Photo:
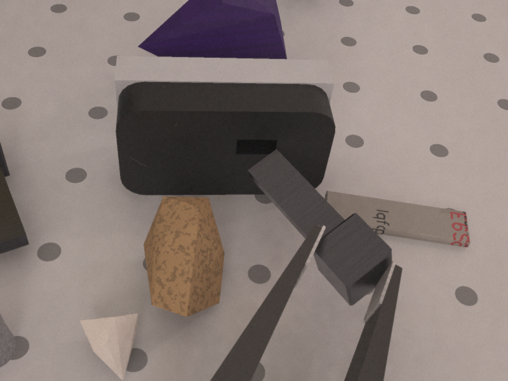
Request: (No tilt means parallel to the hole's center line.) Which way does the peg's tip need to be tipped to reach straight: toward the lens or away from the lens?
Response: Away from the lens, by 6°.

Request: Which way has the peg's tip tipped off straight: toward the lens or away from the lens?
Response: Toward the lens, by 6°.

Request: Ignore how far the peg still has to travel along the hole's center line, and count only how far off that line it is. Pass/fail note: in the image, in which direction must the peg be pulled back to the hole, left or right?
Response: Left

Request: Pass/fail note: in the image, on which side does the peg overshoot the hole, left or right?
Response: Right

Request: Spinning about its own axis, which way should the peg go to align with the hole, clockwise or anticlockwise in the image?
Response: It should go clockwise.

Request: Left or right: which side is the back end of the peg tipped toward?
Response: Right

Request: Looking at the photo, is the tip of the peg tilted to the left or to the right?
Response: To the left.

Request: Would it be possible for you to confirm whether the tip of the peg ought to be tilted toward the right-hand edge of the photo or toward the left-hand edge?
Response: It ought to be tilted toward the right-hand edge.
